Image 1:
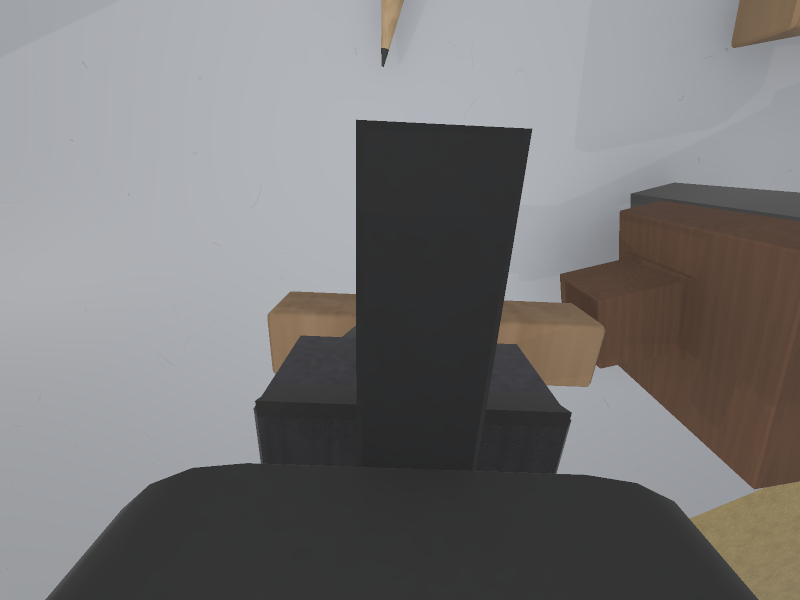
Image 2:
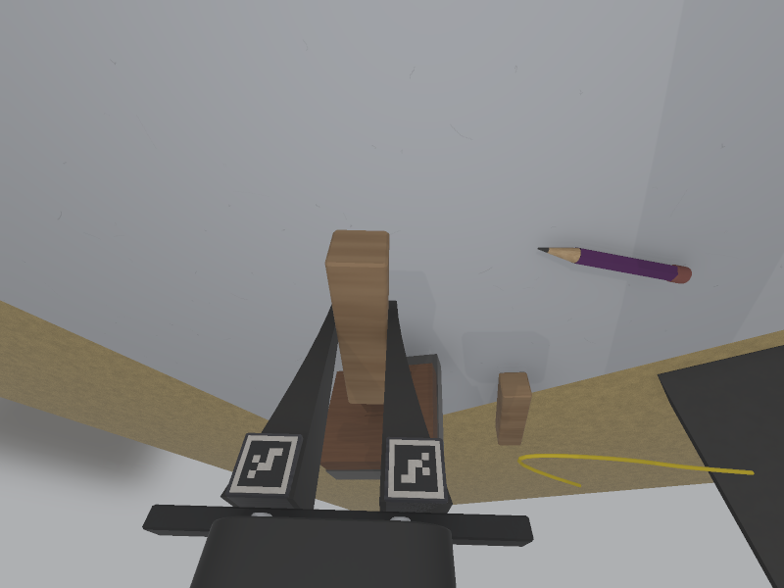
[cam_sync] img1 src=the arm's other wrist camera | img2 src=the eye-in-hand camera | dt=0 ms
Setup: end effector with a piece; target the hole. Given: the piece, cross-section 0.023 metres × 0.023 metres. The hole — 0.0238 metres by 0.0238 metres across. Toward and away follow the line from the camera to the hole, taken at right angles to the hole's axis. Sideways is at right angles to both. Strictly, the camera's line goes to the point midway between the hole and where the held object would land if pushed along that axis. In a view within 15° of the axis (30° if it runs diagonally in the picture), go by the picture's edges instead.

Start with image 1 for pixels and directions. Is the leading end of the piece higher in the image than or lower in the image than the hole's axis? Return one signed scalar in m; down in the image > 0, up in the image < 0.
+0.0090
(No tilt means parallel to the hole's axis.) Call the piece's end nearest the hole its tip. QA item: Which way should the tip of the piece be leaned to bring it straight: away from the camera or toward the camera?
The tip should be leaned 9° toward the camera.
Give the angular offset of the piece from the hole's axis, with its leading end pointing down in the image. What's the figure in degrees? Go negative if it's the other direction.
+14
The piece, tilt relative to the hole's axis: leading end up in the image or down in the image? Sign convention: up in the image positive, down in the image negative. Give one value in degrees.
-14
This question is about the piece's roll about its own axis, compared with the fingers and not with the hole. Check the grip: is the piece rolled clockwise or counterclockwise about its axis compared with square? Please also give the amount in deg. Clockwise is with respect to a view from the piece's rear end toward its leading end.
0°
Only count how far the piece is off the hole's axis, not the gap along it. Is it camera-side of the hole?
Yes.
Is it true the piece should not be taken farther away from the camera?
No
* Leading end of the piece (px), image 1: x=581, y=343
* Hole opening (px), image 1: x=578, y=318
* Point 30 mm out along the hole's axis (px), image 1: x=502, y=335
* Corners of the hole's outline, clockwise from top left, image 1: x=562, y=280, x=594, y=304, x=595, y=360, x=564, y=329
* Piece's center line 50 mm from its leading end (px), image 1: x=441, y=337
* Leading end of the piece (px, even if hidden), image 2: x=368, y=387
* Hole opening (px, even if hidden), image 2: x=376, y=372
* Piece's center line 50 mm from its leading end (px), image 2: x=365, y=337
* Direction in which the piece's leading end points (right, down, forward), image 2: [-0.01, 0.71, 0.70]
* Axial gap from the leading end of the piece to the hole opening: 0.0061 m
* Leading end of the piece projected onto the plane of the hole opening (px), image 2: x=372, y=391
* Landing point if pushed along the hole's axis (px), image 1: x=598, y=339
